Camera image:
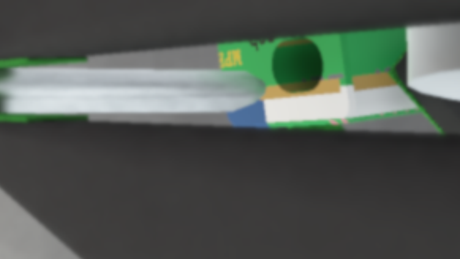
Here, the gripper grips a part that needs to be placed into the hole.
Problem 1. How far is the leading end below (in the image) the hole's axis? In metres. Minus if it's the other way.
0.0036
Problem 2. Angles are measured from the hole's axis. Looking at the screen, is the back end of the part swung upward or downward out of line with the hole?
upward
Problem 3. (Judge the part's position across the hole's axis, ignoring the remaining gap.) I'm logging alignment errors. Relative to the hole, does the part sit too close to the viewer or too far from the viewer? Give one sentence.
It sits too close to the viewer.
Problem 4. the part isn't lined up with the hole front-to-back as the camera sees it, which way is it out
forward, toward the camera
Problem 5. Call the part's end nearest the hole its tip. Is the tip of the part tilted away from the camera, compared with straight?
Yes
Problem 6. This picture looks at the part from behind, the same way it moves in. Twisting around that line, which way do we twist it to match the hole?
Clockwise.
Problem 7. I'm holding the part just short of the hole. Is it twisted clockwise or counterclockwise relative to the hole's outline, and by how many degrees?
Counterclockwise, 24 degrees.
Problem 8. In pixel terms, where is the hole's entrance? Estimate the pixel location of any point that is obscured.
(296, 65)
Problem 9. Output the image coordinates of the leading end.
(255, 91)
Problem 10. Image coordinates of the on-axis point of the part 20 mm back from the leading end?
(157, 91)
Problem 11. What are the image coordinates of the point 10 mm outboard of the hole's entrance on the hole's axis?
(247, 71)
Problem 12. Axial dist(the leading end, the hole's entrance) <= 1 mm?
no
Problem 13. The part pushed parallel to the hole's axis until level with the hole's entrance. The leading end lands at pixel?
(302, 85)
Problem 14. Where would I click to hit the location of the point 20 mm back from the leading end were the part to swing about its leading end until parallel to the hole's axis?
(152, 105)
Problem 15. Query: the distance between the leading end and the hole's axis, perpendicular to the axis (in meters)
0.0037
